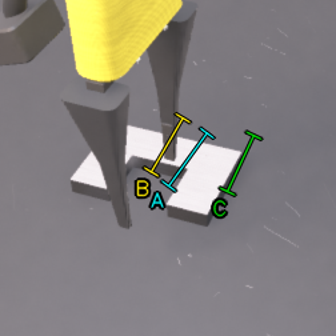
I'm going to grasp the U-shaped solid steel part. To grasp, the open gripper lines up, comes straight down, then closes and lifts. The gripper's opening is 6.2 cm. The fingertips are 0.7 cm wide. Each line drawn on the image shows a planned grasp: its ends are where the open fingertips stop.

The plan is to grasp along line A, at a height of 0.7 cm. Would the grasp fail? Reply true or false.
false
